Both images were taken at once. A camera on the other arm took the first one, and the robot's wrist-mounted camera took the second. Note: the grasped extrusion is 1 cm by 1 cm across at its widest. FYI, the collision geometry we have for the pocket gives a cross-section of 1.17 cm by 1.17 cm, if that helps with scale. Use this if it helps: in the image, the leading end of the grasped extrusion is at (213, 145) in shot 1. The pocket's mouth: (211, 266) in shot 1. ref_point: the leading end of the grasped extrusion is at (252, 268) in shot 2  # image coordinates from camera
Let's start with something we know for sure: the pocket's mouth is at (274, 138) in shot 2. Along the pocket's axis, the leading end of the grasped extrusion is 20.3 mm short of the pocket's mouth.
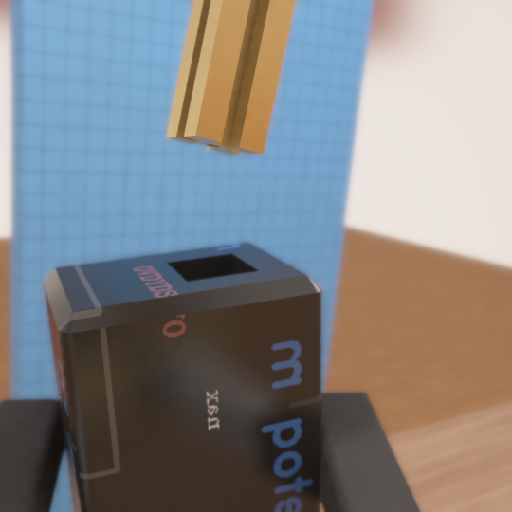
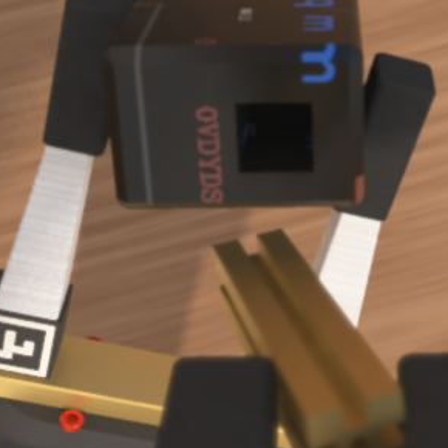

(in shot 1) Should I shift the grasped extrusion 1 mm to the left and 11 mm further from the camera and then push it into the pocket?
Not yet. Swing the grasped extrusion's rear end 14° to the left and 13° nearer to the camera, pivoting on its leading end. Turn it 6° clockwise, as seen from its rear end. Then make that move, and push it straight in.
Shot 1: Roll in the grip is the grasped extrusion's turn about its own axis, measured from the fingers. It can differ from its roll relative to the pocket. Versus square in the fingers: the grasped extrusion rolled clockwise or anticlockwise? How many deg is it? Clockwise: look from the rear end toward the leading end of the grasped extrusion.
Anticlockwise, 7°
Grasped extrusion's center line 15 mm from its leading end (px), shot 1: (236, 33)
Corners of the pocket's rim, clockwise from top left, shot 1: (166, 262), (232, 253), (259, 271), (187, 281)
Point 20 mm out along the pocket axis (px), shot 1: (204, 140)
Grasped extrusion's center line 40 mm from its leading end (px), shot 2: (341, 415)
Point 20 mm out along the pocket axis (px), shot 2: (267, 197)
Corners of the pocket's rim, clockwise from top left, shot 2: (234, 103), (312, 102), (313, 172), (238, 172)
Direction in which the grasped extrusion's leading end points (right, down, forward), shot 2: [-0.33, -0.27, 0.91]
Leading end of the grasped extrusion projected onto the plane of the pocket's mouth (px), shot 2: (261, 202)
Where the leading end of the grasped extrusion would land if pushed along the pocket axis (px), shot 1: (219, 288)
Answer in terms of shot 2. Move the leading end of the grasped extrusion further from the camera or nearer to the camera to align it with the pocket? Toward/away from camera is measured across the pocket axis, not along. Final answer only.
Nearer
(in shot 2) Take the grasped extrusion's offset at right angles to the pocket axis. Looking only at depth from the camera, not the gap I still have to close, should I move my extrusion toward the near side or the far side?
Toward the near side.
